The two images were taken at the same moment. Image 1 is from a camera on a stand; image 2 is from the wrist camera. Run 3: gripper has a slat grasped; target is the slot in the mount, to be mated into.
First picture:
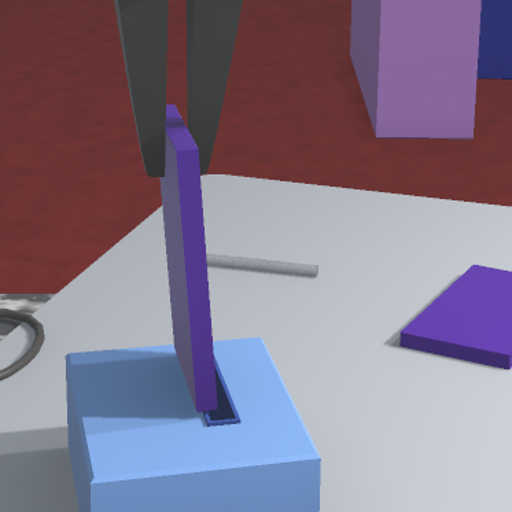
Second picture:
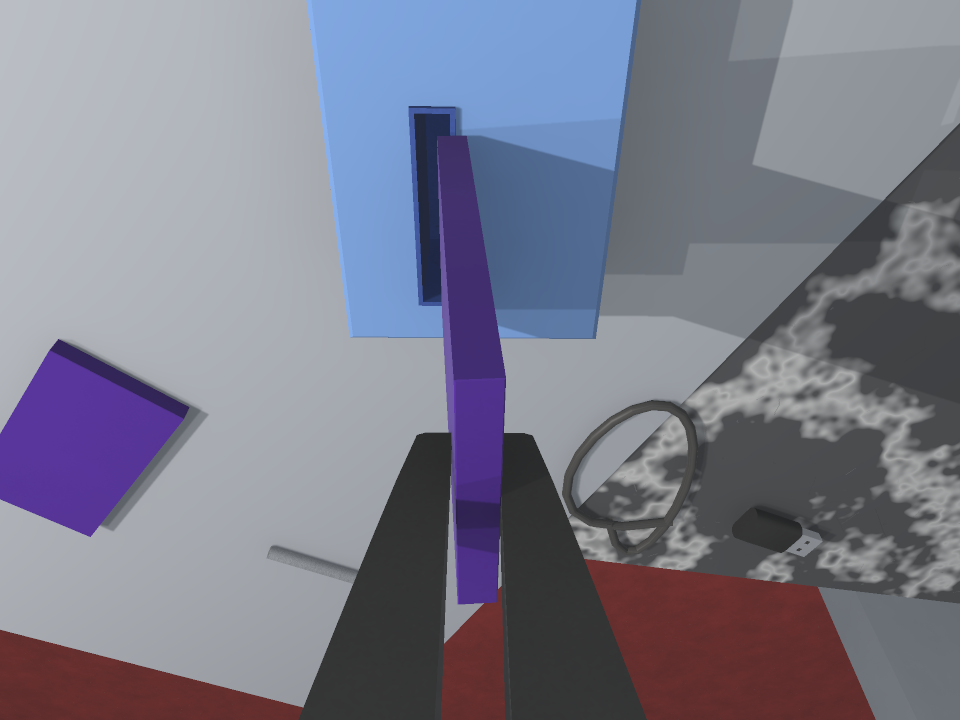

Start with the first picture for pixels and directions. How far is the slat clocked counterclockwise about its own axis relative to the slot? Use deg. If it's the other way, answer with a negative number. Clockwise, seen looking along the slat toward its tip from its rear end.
0
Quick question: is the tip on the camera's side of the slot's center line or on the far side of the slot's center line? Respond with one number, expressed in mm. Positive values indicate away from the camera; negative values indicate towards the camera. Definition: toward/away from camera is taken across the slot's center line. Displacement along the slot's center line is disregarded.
3.0
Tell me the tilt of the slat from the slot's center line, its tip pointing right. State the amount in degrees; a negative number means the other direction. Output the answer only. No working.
4
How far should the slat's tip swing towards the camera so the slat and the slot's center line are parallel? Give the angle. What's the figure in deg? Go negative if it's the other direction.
1
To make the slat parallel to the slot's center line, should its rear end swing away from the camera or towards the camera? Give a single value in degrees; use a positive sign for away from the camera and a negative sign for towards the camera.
1
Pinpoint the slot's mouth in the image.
[210, 385]
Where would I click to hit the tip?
[195, 377]
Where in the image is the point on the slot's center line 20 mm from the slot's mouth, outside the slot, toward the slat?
[210, 330]
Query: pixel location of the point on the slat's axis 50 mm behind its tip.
[184, 238]
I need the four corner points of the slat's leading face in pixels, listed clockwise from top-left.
[174, 348], [193, 345], [217, 409], [196, 412]
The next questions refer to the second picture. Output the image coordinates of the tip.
[453, 232]
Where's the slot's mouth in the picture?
[435, 216]
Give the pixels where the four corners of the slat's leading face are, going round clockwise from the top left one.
[436, 135], [466, 135], [467, 314], [442, 315]
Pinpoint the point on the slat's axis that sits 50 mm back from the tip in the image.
[464, 354]
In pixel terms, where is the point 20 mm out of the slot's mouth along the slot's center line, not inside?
[430, 256]
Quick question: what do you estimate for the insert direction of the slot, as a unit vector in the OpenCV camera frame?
[0.00, -0.61, 0.79]
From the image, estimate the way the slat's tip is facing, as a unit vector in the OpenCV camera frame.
[-0.07, -0.61, 0.79]
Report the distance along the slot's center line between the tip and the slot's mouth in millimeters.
1.5 mm
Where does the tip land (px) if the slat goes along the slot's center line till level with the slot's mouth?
[453, 230]
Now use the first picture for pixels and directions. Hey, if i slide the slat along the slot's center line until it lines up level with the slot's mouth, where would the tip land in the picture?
[195, 381]
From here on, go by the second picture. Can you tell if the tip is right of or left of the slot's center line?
right
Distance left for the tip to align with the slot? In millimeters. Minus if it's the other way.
4.7
